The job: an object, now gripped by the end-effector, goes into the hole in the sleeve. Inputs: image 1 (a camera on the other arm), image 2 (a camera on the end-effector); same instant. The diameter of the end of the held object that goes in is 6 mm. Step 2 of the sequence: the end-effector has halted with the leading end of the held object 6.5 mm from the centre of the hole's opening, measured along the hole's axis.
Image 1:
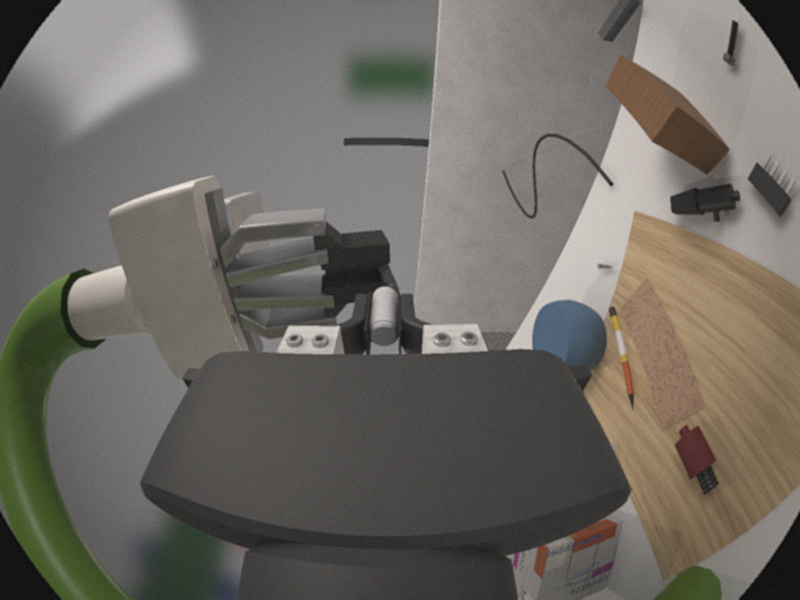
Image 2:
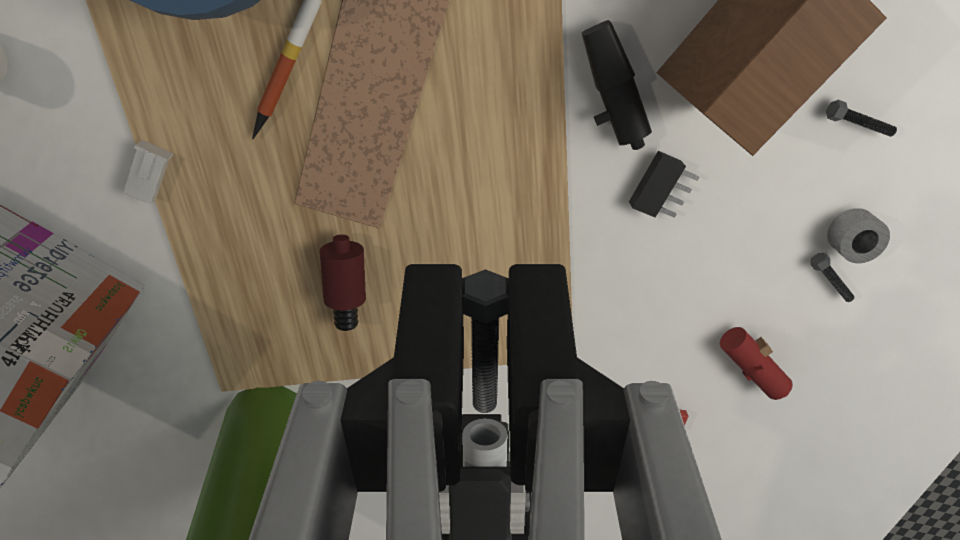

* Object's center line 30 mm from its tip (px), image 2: (485, 315)
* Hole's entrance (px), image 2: (484, 434)
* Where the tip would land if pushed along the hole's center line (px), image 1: (393, 297)
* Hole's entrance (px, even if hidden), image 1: (385, 297)
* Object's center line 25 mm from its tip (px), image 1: (383, 267)
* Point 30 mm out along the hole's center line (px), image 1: (386, 268)
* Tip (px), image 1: (393, 290)

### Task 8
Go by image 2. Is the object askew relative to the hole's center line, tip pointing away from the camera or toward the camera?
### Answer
Away

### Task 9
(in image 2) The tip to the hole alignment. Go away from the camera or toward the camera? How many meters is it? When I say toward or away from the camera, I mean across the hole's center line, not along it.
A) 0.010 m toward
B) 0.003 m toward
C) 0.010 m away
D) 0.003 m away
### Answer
B

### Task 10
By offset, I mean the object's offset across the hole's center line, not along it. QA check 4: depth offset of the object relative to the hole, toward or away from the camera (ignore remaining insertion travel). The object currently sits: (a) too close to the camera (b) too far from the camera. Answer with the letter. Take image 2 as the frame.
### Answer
b
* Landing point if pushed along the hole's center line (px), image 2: (484, 424)
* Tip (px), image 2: (484, 403)

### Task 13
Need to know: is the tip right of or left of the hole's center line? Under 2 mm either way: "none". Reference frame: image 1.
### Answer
Right

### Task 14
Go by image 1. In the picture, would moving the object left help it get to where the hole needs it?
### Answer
Yes

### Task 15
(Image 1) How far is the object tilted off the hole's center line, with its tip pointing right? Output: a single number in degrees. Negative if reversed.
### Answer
11

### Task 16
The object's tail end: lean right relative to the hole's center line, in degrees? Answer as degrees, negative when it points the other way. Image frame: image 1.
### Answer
-11
